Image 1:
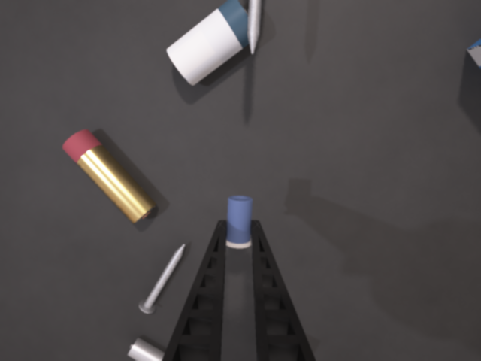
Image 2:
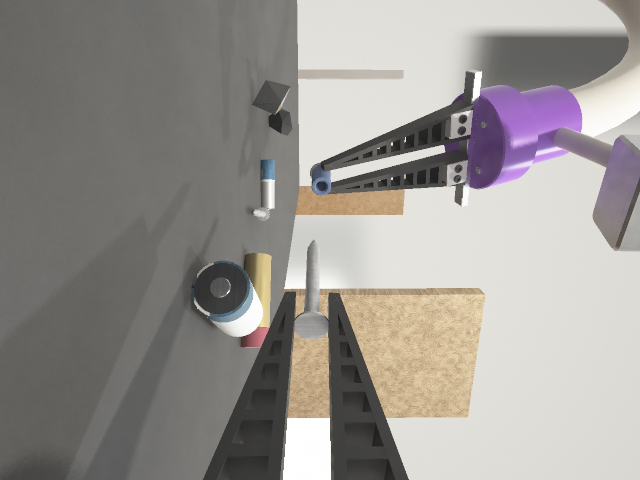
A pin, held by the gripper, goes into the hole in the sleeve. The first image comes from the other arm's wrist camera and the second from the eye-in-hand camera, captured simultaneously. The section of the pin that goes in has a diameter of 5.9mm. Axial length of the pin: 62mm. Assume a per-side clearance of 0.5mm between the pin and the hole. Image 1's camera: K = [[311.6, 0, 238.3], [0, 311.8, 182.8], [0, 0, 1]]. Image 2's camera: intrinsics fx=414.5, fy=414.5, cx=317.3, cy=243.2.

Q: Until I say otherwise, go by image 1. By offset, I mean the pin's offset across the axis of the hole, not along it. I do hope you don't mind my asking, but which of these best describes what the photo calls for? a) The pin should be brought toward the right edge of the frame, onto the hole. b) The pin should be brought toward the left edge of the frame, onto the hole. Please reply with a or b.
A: b
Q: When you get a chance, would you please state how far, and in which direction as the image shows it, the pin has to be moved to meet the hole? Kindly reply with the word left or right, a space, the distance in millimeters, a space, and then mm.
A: left 2.1 mm
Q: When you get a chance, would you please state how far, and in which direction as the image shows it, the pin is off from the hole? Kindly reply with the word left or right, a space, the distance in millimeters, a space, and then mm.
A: right 2.1 mm
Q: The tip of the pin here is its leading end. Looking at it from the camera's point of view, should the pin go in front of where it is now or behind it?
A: front
